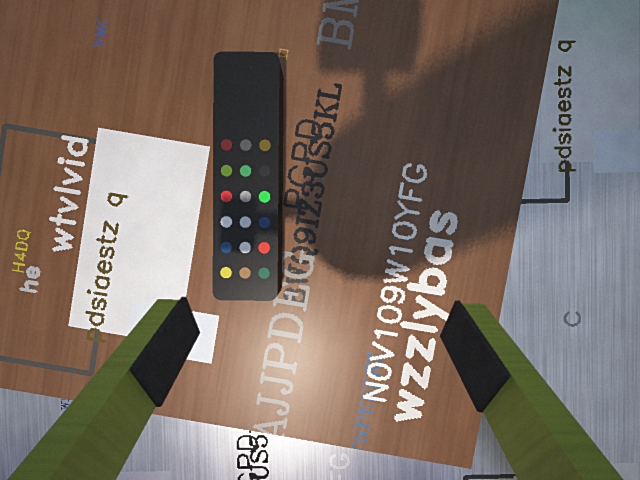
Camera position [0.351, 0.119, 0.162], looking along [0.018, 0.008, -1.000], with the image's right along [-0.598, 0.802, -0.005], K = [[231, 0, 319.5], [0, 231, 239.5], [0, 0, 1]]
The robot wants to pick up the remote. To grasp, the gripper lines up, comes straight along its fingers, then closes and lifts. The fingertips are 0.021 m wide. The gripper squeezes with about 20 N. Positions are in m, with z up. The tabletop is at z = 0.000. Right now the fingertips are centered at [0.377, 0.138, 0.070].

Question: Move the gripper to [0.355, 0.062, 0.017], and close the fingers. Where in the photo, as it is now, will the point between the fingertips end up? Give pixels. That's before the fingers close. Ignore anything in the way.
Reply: [245, 185]

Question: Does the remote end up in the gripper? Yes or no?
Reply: Yes

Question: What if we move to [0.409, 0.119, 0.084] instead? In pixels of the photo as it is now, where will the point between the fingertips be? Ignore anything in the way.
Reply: [220, 373]

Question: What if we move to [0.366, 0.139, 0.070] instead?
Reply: [339, 297]

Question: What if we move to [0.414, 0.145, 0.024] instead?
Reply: [293, 346]

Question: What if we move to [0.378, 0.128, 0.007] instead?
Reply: [308, 275]

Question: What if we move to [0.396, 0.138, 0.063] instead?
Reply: [294, 345]

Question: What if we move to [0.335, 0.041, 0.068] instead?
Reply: [189, 88]

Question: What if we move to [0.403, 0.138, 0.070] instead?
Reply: [282, 367]
